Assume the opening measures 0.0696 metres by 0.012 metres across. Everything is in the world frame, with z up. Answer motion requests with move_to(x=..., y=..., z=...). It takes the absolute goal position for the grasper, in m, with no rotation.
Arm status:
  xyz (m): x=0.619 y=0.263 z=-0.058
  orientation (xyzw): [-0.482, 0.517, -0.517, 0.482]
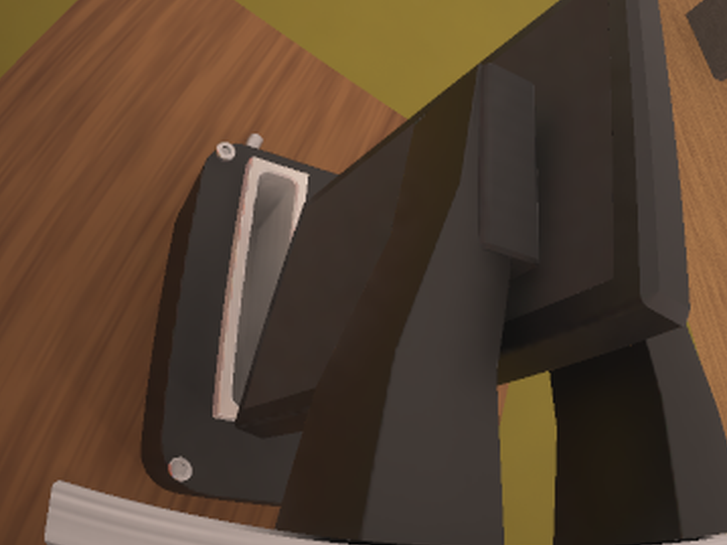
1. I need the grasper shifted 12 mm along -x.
move_to(x=0.607, y=0.263, z=-0.058)
